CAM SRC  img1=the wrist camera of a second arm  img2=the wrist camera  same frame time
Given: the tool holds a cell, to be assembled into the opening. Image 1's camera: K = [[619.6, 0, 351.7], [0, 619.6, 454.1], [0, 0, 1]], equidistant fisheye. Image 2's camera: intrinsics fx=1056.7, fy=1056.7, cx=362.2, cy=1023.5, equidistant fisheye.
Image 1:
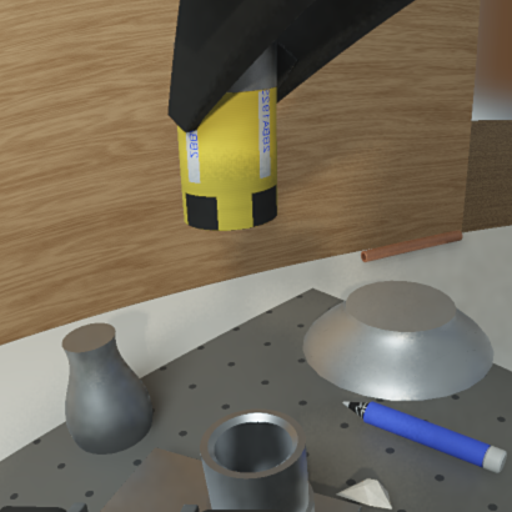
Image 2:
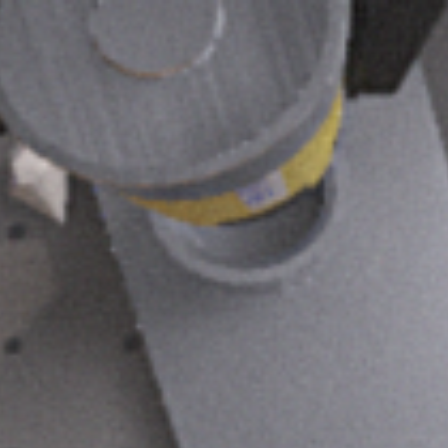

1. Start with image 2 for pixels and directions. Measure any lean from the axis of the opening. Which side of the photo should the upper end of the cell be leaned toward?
The right.
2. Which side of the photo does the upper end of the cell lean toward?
The left.
